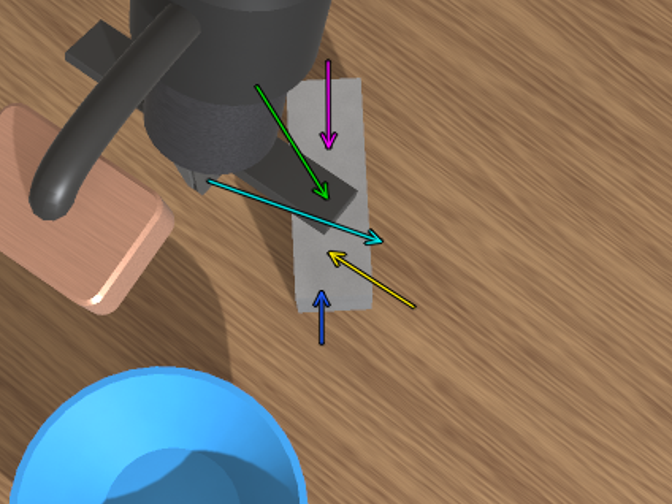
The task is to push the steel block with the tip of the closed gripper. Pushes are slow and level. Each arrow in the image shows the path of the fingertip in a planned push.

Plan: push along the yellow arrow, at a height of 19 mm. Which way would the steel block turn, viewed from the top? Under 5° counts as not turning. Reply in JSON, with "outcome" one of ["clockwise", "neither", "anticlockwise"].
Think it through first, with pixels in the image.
The push goes from [413, 306] to [330, 253].
In the image, it goes mostly left.
The center of mass is at [329, 196].
The push's line passes below the center of mass.
Pushing left, below the center of mass, turns it clockwise.
Answer: {"outcome": "clockwise"}
